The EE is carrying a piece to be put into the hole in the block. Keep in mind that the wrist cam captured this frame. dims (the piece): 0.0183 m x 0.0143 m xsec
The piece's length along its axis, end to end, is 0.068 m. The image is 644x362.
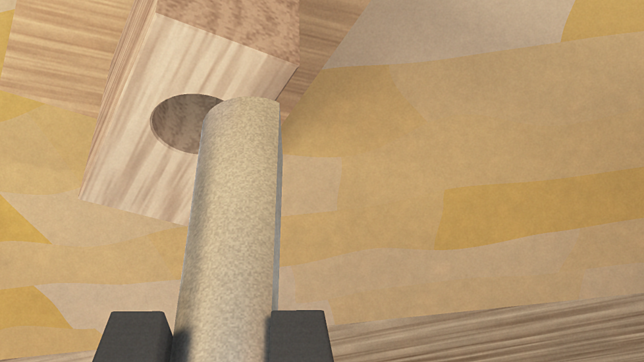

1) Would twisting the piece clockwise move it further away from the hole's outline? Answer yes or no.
No

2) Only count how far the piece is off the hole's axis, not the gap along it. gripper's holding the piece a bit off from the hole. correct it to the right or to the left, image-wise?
to the left

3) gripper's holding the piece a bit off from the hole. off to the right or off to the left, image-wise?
to the right

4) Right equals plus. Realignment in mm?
-10.3 mm

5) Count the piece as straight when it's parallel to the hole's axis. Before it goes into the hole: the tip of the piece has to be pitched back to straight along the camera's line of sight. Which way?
Toward the lens

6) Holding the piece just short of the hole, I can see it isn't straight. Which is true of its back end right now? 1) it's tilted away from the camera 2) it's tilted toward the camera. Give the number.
2

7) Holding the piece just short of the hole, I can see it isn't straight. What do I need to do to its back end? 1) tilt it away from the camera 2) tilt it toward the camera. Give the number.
1

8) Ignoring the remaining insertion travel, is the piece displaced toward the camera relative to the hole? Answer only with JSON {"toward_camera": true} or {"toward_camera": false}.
{"toward_camera": true}

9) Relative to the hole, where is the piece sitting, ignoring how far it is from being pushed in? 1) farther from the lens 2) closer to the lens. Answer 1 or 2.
2
